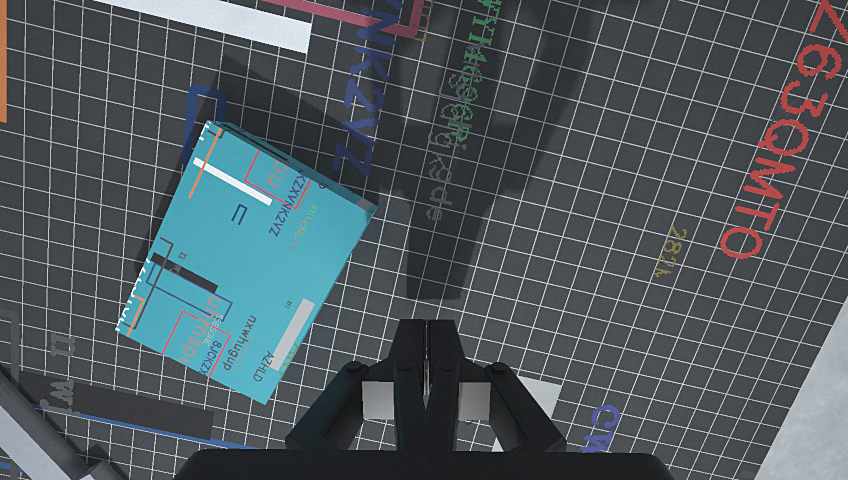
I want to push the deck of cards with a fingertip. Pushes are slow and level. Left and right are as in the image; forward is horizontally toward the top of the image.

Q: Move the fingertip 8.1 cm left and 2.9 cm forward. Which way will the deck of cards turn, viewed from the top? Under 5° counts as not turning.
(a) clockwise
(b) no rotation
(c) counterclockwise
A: b

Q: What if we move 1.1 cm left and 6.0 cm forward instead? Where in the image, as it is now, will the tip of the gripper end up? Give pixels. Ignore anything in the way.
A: [396, 176]

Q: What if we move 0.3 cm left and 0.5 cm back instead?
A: [418, 345]

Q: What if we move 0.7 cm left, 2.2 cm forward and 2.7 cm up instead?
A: [405, 308]
